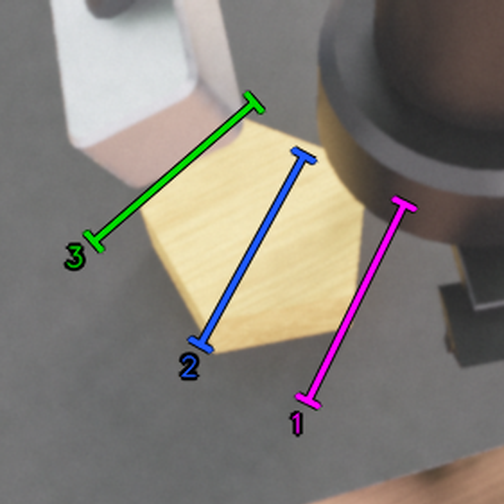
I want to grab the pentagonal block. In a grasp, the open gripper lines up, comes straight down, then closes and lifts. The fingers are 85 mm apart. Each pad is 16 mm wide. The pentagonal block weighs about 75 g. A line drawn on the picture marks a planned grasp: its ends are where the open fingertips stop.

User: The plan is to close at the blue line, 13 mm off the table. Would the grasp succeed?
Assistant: Yes.
